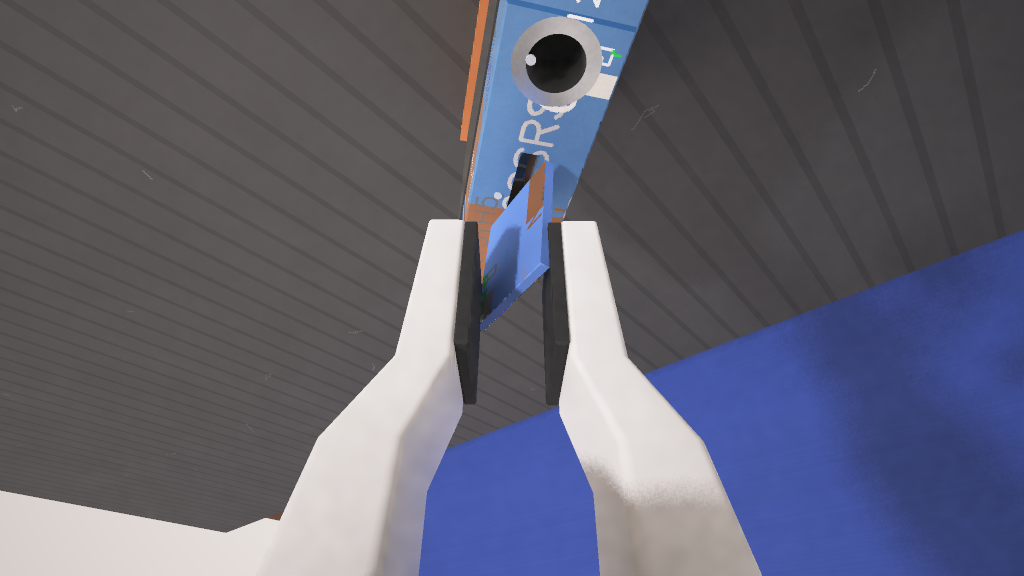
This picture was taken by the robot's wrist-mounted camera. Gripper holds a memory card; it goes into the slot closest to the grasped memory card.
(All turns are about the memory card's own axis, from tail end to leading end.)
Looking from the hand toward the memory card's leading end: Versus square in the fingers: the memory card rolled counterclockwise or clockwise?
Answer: Clockwise
